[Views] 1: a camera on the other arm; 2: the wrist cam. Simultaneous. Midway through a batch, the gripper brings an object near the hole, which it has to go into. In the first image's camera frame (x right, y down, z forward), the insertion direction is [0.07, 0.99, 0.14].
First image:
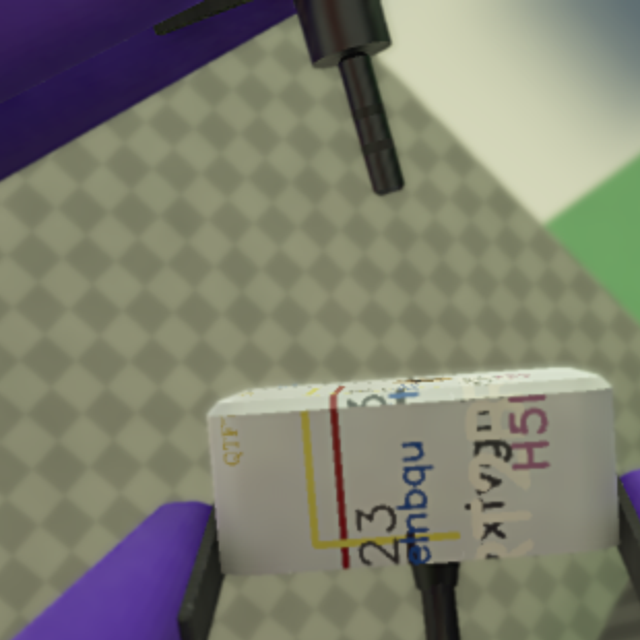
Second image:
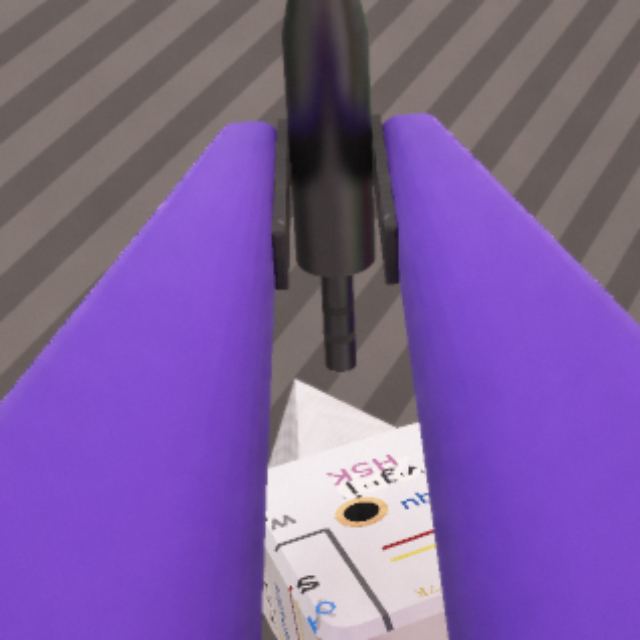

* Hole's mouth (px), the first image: x=422, y=380
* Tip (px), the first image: x=390, y=193
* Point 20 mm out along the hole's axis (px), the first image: x=408, y=185
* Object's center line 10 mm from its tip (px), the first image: x=363, y=95
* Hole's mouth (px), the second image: x=361, y=511
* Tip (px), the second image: x=341, y=367
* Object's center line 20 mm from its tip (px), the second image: x=333, y=207
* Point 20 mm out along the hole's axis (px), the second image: x=335, y=355
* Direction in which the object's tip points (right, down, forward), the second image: [0.04, 0.91, 0.41]
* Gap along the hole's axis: 19 mm
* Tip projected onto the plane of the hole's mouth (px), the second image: x=366, y=519
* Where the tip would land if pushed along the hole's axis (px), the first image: x=404, y=382
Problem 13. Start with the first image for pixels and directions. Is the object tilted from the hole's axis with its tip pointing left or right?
Right
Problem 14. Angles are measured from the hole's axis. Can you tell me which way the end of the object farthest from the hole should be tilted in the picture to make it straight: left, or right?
Right
